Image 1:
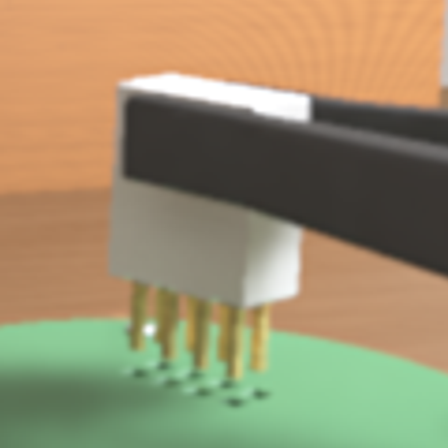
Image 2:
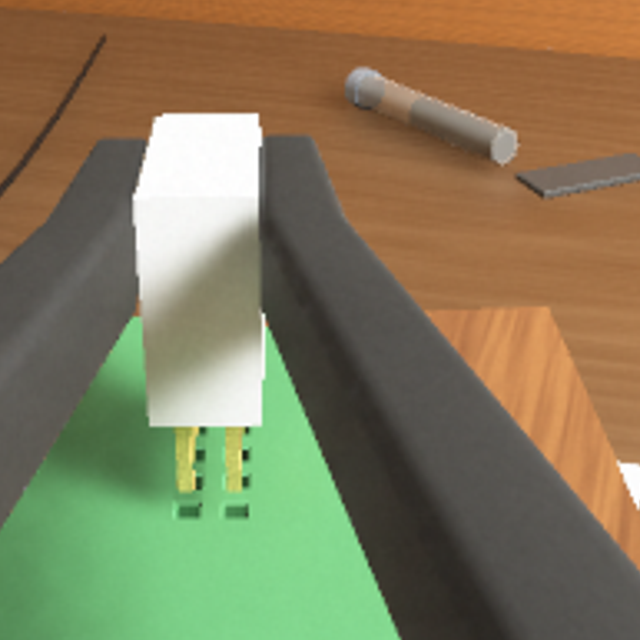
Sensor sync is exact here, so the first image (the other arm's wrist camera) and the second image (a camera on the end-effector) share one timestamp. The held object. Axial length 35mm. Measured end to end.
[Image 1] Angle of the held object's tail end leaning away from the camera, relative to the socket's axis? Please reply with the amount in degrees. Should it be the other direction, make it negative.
0
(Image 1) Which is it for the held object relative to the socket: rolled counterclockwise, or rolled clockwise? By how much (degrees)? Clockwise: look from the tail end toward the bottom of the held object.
0 degrees
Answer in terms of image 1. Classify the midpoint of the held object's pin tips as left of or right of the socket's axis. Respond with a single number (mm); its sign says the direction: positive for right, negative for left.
-0.1
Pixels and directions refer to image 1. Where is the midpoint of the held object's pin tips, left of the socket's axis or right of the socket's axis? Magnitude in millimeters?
Left, 0.1 mm
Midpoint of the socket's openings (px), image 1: (195, 383)
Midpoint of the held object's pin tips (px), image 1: (196, 359)
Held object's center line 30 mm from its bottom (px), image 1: (209, 128)
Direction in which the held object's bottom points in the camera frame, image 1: [-0.03, 0.99, 0.13]
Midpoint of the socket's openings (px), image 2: (213, 467)
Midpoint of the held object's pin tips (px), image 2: (213, 444)
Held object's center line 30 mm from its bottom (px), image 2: (203, 196)
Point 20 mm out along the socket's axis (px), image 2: (207, 312)
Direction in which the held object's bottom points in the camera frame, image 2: [0.04, 0.95, 0.31]
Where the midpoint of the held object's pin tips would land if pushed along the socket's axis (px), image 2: (214, 466)
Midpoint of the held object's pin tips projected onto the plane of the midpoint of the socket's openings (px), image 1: (195, 382)
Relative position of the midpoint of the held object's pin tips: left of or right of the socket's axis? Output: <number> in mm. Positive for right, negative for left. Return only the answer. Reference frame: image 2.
0.0
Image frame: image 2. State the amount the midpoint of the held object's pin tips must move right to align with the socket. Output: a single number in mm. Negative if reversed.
0.0
